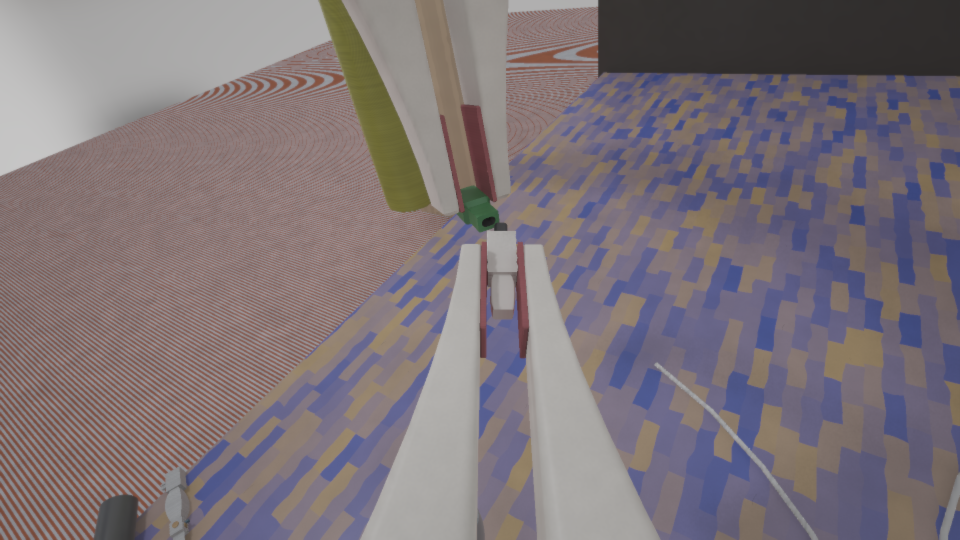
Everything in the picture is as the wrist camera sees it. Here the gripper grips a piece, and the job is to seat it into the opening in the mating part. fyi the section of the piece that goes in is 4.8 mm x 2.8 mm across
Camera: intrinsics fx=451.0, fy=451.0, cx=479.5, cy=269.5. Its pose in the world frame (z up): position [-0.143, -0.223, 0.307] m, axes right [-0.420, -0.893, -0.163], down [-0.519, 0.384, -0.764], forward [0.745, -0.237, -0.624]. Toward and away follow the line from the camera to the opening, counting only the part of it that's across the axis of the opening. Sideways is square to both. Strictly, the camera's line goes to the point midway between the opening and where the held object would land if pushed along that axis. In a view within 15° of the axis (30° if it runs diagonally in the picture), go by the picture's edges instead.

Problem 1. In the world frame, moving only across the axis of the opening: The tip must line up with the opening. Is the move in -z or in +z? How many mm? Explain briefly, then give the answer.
Move down in the image ≈ 2.0 mm, along [-0.02, 0.86, -0.50]
Move away from the camera ≈ -3.2 mm, along [-0.03, -0.50, -0.86]
z: 2.0 × -0.5 + -3.2 × -0.86 = 1.8 mm
So: +z, 1.8 mm
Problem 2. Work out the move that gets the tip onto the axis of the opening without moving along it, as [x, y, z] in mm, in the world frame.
[0.1, 3.3, 1.8]
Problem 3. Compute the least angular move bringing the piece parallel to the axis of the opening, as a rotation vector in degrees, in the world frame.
[1, 8, 27]
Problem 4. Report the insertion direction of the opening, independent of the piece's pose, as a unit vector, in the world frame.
[1.00, 0.00, -0.04]
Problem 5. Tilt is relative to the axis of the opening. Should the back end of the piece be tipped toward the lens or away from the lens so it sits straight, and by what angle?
Away from the lens, 7°
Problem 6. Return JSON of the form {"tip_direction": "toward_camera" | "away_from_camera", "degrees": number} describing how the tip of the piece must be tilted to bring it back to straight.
{"tip_direction": "toward_camera", "degrees": 7}
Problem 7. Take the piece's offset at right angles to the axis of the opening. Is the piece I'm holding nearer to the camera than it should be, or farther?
It's farther than it should be.
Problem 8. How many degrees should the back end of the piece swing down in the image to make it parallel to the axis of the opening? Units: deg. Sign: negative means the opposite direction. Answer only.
-28
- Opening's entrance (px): (488, 221)
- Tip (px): (500, 225)
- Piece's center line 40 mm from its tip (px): (502, 312)
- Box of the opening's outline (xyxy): [481, 216, 495, 227]
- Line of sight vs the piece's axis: 40°
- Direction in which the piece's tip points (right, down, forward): [0.02, -0.72, 0.70]
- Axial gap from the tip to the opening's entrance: 2.5 mm
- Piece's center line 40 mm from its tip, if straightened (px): (562, 282)
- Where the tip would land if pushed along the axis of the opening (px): (497, 222)
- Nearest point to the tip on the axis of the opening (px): (491, 224)
